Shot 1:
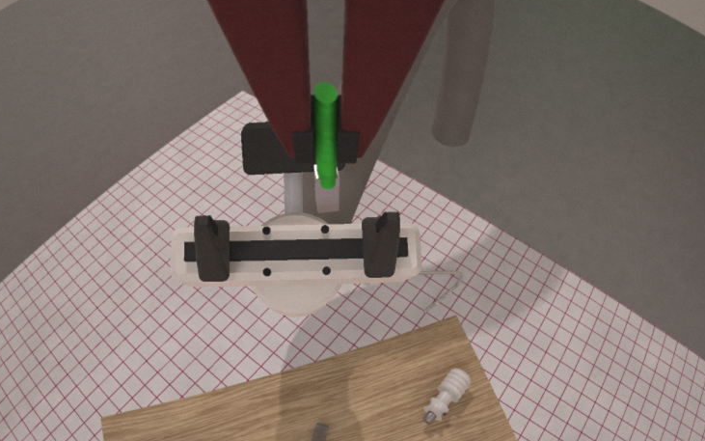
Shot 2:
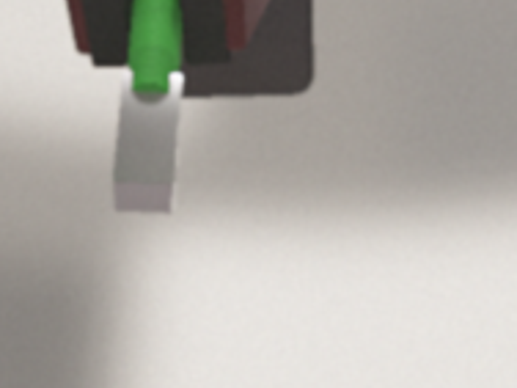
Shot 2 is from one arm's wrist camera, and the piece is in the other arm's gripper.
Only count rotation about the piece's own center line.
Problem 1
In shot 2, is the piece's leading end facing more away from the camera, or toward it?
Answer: Toward

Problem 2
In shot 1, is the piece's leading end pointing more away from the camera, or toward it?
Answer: Away
